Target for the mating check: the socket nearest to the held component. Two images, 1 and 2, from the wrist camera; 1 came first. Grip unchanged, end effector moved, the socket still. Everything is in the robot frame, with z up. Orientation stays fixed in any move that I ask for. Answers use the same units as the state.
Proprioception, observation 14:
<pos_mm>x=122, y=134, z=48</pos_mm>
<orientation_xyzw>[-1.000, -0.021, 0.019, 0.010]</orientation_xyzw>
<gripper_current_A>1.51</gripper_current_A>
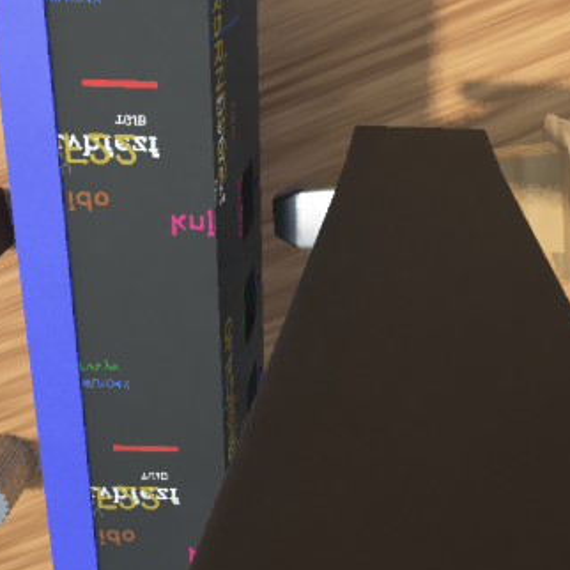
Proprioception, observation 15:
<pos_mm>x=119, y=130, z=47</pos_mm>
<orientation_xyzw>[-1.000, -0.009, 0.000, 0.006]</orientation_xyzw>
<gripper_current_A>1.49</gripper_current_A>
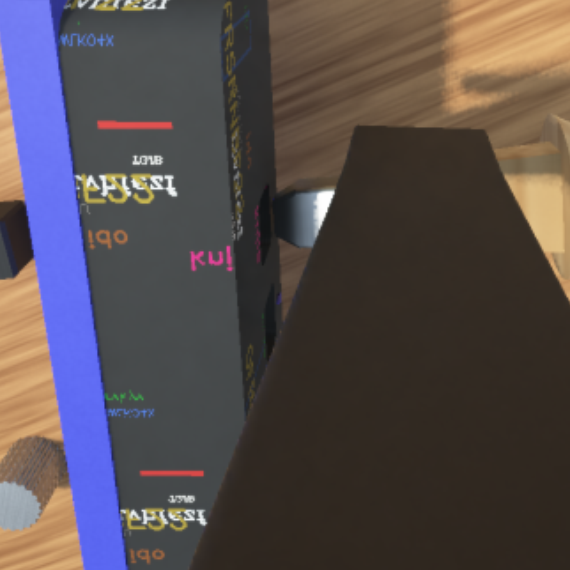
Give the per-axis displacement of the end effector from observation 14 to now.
x=-3, y=-4, z=-1

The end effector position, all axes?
x=119, y=130, z=47
